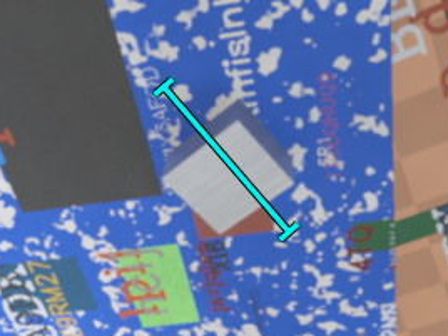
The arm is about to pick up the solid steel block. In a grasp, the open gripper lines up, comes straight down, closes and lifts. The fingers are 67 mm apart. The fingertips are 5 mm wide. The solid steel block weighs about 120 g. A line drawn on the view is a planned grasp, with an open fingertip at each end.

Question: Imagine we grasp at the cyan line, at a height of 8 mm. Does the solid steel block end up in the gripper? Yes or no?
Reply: Yes
